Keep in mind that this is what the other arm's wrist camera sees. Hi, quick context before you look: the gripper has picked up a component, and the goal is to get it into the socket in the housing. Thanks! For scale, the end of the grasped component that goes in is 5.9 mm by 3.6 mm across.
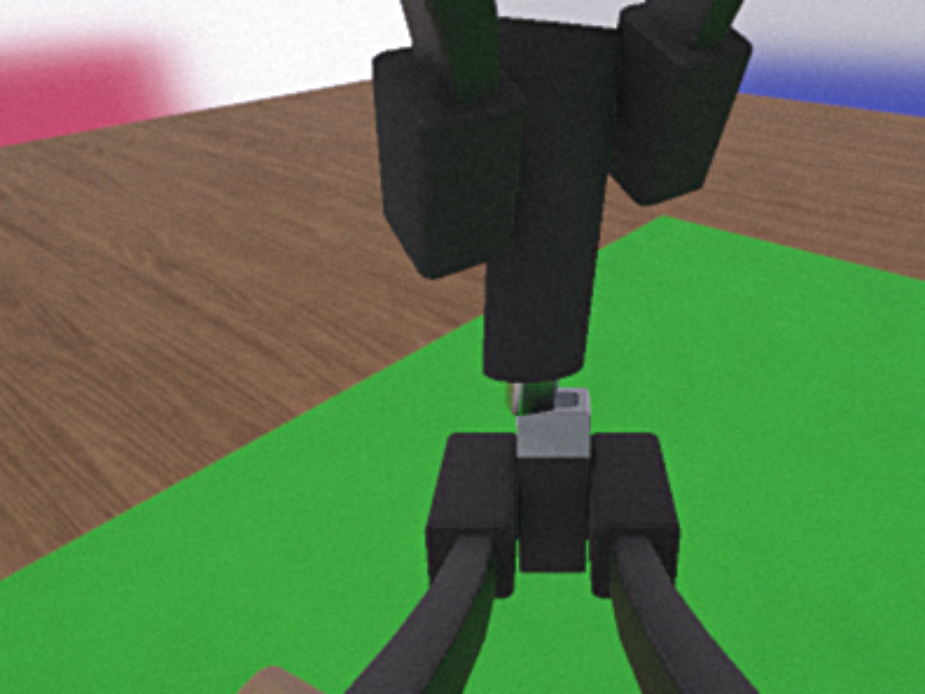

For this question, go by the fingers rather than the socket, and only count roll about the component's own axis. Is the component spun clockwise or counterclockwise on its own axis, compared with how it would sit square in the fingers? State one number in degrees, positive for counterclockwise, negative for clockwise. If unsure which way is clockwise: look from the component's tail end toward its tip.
-6
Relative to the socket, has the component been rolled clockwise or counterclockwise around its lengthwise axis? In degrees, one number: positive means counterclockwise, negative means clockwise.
26
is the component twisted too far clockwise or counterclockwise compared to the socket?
counterclockwise
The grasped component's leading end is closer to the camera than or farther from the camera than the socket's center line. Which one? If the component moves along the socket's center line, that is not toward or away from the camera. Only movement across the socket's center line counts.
closer
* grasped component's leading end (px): [530, 406]
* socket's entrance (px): [553, 399]
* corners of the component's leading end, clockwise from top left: [502, 402], [547, 395], [559, 410], [513, 417]
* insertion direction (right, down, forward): [-0.01, 0.94, 0.35]
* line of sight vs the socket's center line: 61°
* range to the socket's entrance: 8.6 cm
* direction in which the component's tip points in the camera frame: [-0.09, 0.94, 0.34]
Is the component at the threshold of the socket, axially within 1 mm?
yes
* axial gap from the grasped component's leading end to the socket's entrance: 0.4 mm
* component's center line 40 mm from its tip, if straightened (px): [528, 45]
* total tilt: 4°
